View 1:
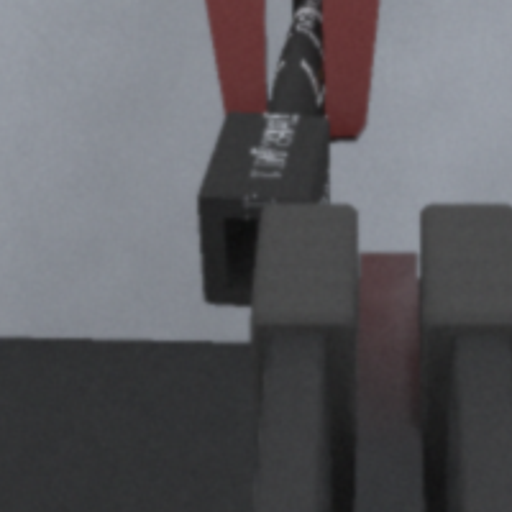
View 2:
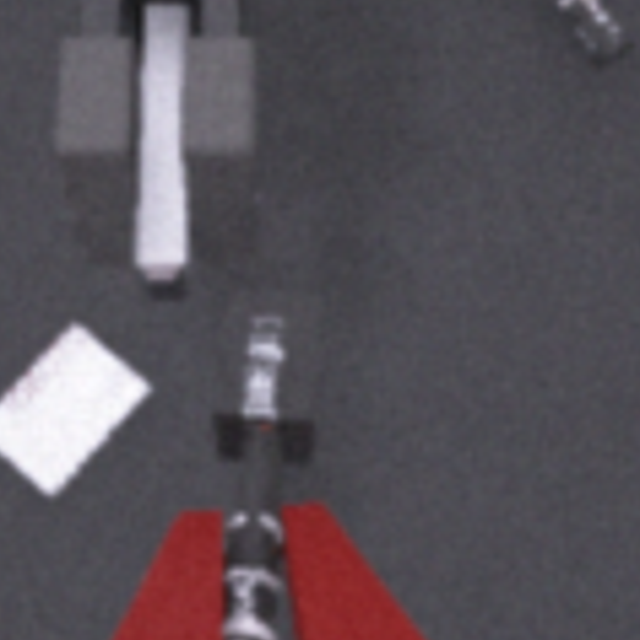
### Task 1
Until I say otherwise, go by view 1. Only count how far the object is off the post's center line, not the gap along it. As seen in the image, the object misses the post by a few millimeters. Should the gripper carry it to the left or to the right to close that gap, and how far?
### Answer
To the right, 12.2 mm
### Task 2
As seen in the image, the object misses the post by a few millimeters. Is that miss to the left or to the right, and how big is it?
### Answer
To the left, 12.2 mm
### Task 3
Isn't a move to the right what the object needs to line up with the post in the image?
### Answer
Yes
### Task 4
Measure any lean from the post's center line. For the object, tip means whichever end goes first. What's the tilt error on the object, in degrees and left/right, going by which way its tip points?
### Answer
6° left
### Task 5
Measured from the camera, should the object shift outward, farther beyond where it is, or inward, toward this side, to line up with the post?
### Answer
Inward
